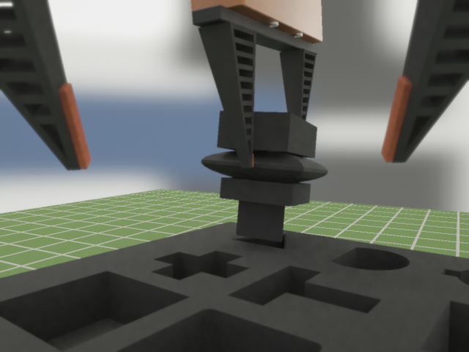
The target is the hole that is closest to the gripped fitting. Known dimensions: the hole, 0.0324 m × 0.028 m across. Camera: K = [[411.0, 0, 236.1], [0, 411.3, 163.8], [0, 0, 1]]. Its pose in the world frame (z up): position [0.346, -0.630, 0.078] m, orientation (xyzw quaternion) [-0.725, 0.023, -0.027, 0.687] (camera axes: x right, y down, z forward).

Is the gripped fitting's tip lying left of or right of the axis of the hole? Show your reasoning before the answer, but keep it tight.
Lower end at (263, 237), hole at (267, 240)
Gap along the axis ≈ 2.4 mm
Pushed straight in, it lands at (263, 241)
Its miss has a component of 4.0 px left
Scale that way ≈ 1.82 px/mm
Offset = 4.0 / 1.82 = 2.2 mm
Answer: Left

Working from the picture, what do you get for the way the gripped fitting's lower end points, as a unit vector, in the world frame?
[-0.08, -0.05, -1.00]

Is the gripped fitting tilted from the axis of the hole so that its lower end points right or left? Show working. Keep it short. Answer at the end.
Lower end at (263, 237)
50 mm back along its center line: (270, 145)
If it were straight, that would be at (264, 145)
The difference has a component of 6.5 px right
At about 1.84 px/mm, that's 6.5 / 1.84 = 3.5 mm
Its top leans asin(3.5 / 50) = 4° that way, so its lower end points left
Answer: Left

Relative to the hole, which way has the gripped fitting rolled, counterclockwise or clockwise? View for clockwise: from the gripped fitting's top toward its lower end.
Counterclockwise

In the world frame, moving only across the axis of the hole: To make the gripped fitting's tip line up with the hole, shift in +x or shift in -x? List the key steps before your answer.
Move right ≈ 2.2 mm, along [0.99, -0.14, 0.00]
Move away from the camera ≈ 2.4 mm, along [0.14, 0.99, 0.00]
x: 2.2 × 0.99 + 2.4 × 0.14 = 2.5 mm
Answer: +x

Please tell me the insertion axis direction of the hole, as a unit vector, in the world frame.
[0.00, 0.00, -1.00]

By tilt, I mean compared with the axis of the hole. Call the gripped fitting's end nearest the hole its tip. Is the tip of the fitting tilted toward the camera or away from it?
toward

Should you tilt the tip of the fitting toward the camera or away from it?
away
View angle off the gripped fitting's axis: 81°
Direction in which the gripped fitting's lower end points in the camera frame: [-0.08, 1.00, -0.01]
